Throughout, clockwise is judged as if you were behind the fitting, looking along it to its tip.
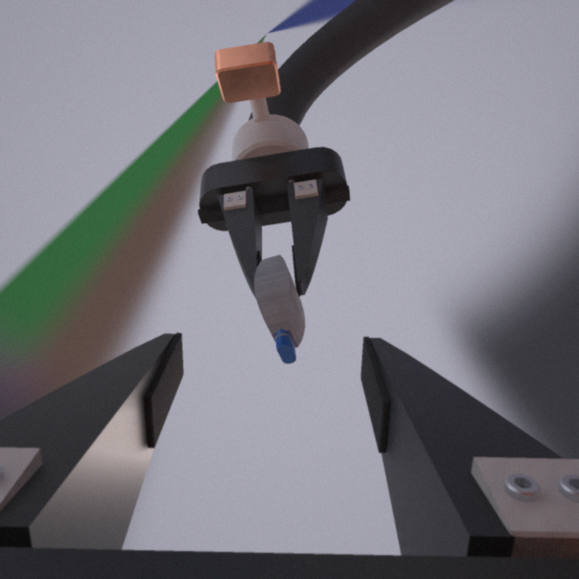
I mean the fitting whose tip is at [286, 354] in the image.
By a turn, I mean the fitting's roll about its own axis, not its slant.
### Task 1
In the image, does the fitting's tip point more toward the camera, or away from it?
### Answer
Toward
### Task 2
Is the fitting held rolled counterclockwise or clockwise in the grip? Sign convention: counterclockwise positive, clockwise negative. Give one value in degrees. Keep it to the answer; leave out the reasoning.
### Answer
-7.3
